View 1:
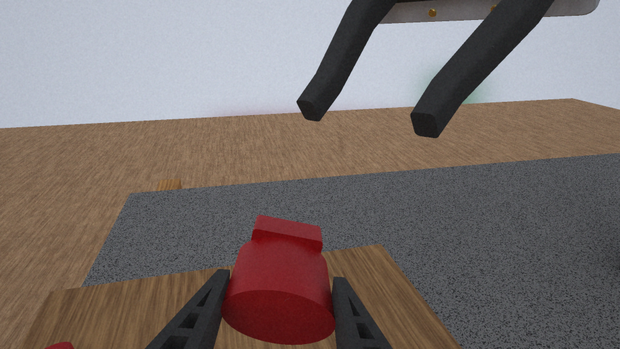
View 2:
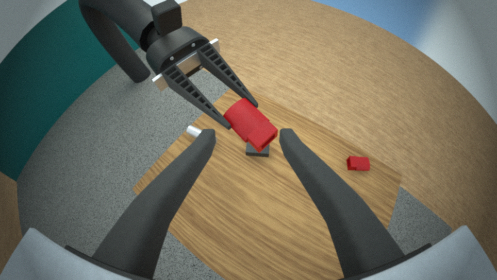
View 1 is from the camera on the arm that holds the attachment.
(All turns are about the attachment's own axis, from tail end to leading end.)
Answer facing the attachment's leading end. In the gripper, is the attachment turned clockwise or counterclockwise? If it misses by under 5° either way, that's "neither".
Counterclockwise
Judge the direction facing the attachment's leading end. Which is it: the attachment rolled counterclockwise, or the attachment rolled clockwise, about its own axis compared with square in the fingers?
Counterclockwise
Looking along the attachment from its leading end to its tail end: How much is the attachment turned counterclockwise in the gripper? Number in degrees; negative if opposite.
7
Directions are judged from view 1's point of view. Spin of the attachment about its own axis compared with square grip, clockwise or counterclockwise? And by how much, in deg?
Clockwise, 7°
